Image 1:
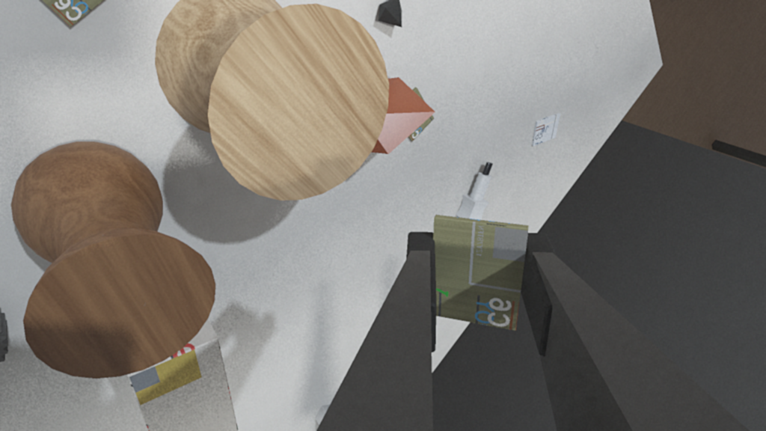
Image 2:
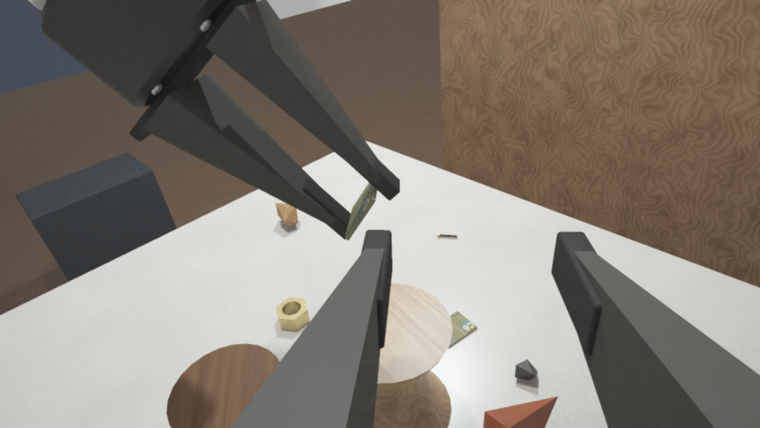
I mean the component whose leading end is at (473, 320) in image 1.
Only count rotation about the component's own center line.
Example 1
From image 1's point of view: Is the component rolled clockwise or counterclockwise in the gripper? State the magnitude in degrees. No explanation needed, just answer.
Clockwise, 13.5°
